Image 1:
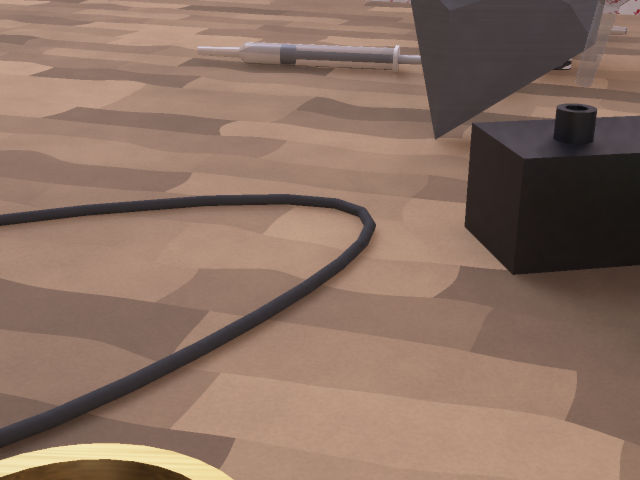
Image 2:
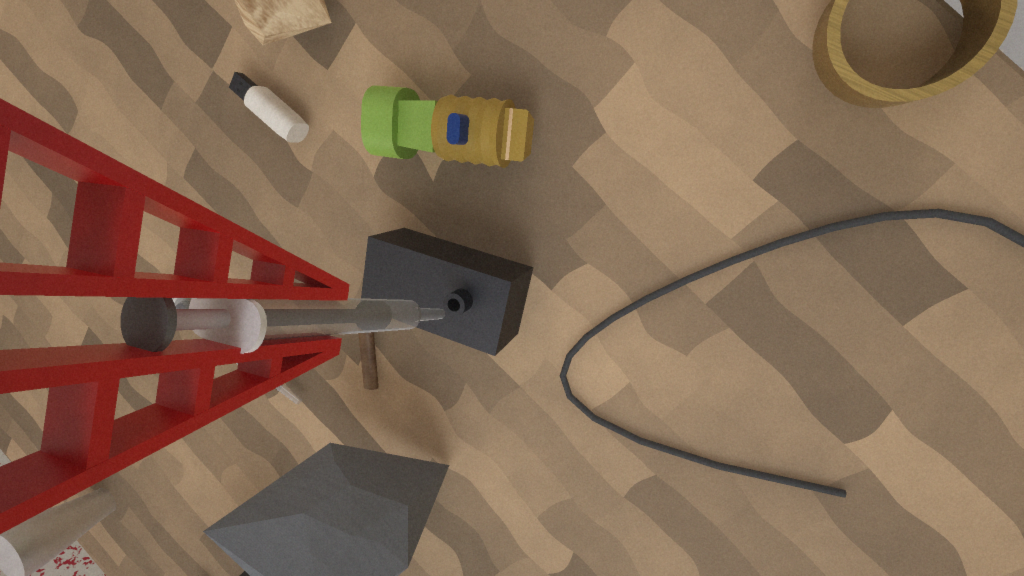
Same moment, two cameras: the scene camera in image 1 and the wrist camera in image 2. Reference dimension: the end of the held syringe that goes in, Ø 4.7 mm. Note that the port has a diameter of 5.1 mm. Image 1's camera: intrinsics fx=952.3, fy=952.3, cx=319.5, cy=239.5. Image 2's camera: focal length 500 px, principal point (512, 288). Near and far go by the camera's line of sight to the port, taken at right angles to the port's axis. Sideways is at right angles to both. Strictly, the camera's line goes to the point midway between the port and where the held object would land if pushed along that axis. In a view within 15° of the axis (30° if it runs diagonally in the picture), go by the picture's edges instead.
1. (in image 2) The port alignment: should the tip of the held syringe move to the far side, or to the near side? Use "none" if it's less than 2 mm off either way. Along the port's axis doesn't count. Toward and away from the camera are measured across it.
near side
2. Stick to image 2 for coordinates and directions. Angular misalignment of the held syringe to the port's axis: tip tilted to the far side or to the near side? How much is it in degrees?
far side, 9 degrees
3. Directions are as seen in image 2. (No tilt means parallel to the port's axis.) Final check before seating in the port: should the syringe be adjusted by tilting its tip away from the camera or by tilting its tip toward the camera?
It should be adjusted by tilting its tip 9° toward the camera.
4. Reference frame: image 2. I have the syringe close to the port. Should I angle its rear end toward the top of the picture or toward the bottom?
Bottom
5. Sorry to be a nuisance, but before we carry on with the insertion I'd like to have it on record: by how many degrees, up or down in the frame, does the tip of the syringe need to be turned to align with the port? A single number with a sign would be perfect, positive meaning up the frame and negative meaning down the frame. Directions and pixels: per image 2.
+14°
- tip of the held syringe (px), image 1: (583, 83)
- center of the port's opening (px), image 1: (576, 107)
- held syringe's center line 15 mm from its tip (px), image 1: (603, 21)
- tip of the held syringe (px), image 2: (440, 313)
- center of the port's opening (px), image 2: (453, 305)
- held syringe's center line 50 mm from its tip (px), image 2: (353, 315)
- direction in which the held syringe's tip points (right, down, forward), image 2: [0.33, 0.04, 0.94]
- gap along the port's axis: 4.9 mm
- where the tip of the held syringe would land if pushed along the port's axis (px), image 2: (446, 310)
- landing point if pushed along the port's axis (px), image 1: (580, 104)
